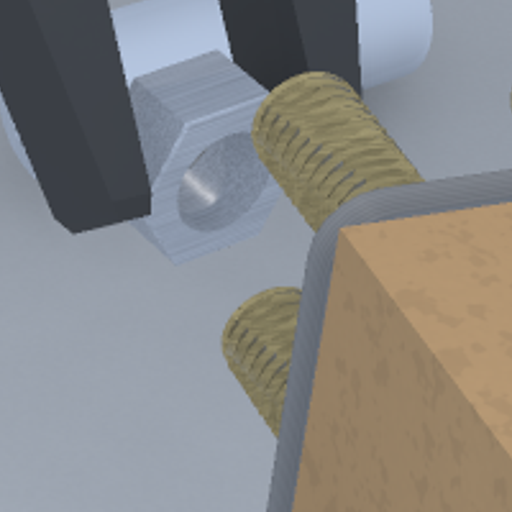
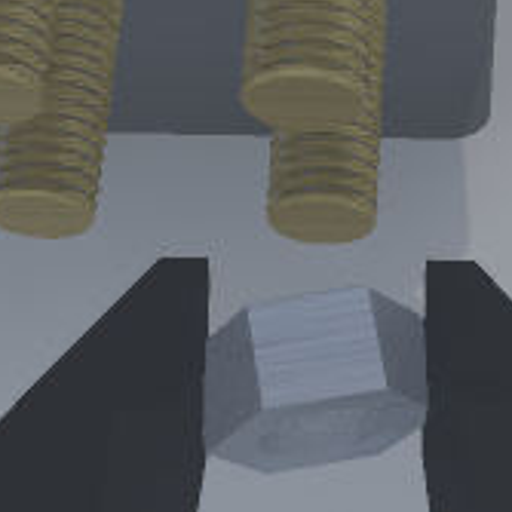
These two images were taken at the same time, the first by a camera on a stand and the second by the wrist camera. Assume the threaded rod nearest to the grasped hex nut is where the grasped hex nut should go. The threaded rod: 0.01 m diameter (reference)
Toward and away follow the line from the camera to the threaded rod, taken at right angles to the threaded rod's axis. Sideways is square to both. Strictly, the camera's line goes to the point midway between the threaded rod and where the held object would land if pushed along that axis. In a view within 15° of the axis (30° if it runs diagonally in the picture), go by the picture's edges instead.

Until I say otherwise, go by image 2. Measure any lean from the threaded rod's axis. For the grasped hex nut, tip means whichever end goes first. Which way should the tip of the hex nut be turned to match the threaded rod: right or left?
Right

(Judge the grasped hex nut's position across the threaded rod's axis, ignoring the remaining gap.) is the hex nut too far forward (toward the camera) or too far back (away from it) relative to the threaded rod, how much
too far forward, 7.4 mm

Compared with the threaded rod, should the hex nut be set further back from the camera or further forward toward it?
Further back

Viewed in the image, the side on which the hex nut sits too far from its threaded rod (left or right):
Left
